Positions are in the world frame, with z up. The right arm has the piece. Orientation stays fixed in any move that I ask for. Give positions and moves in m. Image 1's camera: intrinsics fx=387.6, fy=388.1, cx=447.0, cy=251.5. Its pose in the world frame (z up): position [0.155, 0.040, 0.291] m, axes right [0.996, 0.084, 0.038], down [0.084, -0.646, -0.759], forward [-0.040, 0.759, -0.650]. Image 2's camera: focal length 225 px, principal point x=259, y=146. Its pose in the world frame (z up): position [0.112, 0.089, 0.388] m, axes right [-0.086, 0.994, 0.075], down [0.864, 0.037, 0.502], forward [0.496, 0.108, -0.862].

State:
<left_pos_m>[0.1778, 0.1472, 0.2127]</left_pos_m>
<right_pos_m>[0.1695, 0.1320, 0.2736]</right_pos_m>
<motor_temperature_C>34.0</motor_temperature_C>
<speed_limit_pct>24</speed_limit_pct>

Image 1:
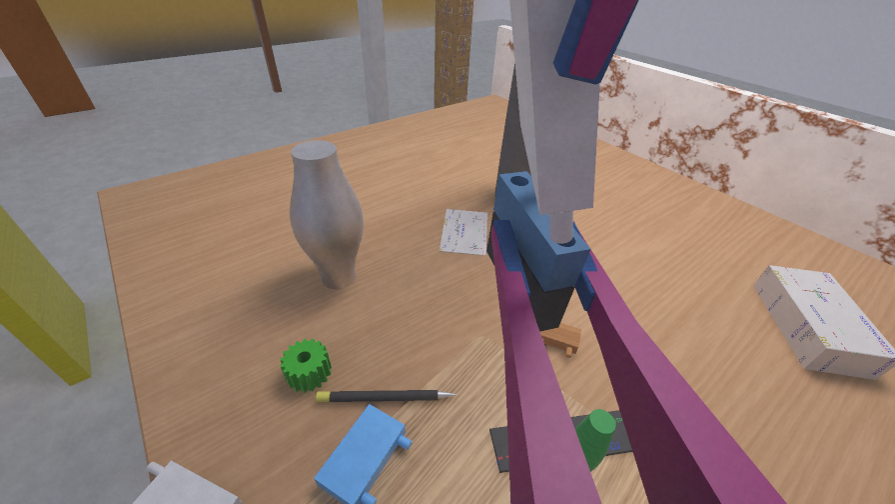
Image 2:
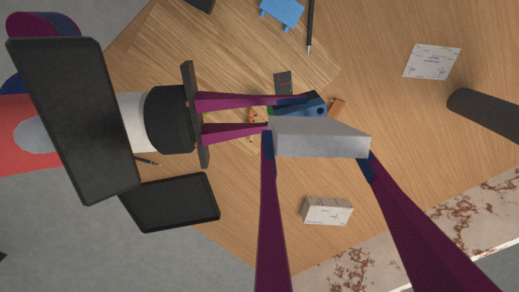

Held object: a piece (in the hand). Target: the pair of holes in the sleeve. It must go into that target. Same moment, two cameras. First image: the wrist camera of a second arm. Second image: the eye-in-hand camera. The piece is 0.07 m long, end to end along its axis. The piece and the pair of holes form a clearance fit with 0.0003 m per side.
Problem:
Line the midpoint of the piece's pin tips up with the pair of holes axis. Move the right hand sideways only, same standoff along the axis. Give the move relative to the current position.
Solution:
[-0.0017, 0.0054, 0.0002]

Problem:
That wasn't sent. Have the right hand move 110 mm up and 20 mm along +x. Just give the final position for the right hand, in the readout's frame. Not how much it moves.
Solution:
[0.1895, 0.1320, 0.3836]
